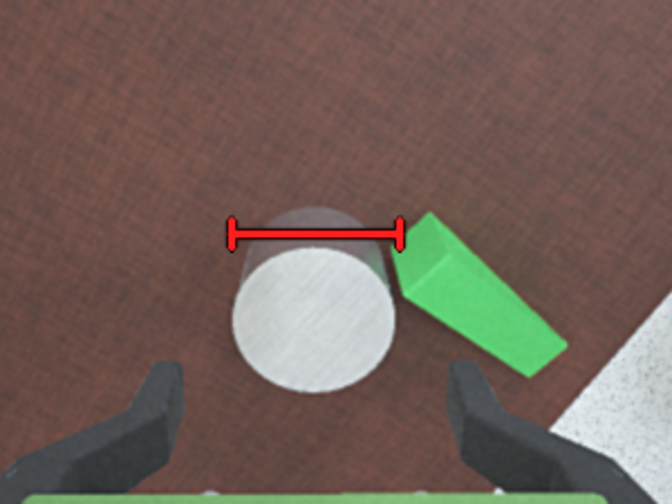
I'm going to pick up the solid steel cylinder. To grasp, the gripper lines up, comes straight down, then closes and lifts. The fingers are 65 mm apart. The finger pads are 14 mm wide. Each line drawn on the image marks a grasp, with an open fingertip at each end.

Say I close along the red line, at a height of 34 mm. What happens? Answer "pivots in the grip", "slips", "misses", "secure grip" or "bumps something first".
slips
